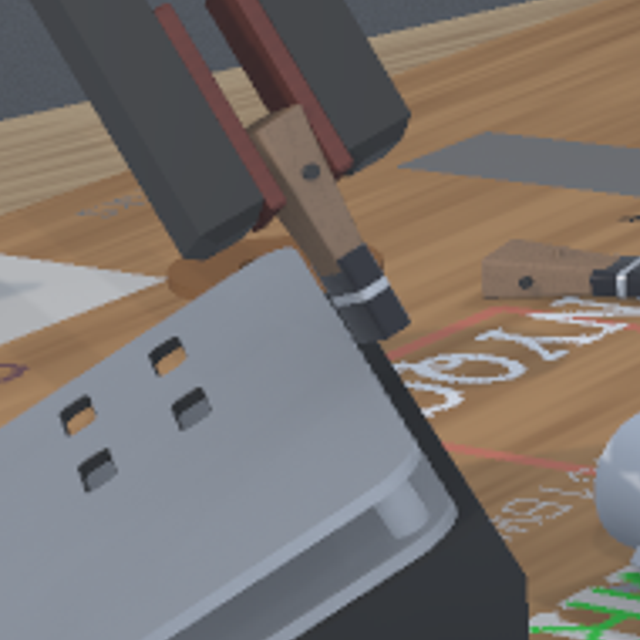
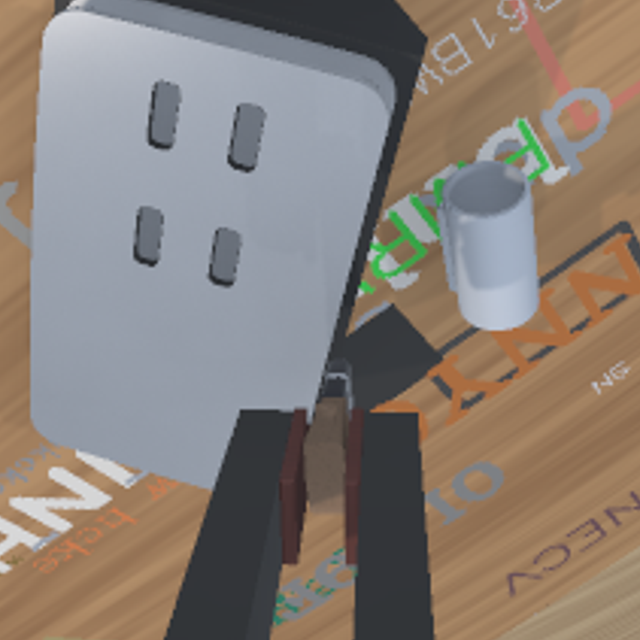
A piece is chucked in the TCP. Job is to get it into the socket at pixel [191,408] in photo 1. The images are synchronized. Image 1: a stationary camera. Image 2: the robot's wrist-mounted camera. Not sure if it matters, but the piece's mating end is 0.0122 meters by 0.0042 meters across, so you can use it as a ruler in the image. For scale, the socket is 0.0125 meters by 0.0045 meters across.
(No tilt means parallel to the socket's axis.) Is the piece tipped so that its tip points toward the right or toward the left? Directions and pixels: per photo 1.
Its tip points toward the left.

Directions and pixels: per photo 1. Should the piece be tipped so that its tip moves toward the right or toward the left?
Its tip should move toward the right.

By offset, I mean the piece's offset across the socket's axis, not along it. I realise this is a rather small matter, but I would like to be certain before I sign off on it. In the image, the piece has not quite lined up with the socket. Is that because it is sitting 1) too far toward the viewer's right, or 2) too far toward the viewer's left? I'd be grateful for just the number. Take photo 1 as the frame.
1

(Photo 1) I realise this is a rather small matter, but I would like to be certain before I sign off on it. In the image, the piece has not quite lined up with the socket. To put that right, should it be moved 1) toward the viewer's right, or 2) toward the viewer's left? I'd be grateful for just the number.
2

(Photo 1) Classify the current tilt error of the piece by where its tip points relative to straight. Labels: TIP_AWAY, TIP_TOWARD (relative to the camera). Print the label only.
TIP_TOWARD

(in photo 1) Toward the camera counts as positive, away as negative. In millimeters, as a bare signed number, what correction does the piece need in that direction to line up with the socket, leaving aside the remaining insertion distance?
-22
